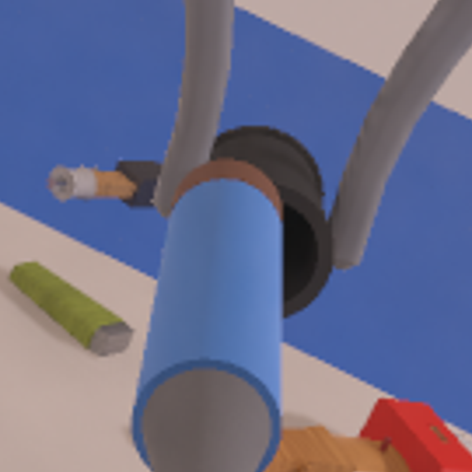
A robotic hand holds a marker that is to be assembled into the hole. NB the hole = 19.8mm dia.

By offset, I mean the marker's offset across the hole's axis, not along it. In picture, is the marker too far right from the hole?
No

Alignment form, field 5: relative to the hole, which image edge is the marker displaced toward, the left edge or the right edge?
Left edge

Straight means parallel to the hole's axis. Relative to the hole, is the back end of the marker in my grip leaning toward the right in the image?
No

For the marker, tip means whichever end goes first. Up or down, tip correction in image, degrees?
Down 5°

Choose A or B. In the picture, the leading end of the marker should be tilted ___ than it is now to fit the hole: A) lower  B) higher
A

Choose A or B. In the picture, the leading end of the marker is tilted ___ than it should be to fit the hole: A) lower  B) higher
B

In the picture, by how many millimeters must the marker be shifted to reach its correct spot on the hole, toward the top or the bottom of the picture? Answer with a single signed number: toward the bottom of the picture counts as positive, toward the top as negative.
+9.2 mm

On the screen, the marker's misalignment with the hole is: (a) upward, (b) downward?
(a) upward
